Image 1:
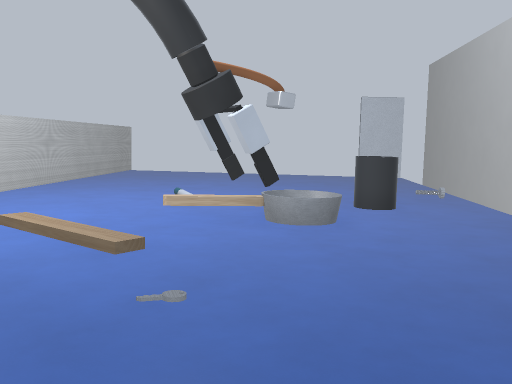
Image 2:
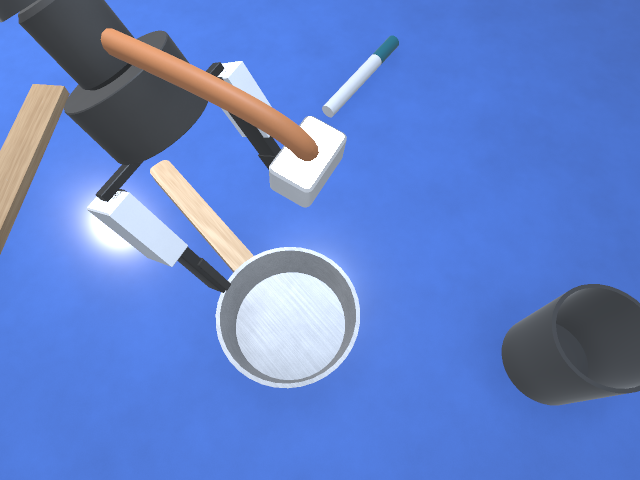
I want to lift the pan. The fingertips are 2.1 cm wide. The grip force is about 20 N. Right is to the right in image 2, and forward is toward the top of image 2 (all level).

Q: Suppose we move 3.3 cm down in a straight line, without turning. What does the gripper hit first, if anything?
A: The pan
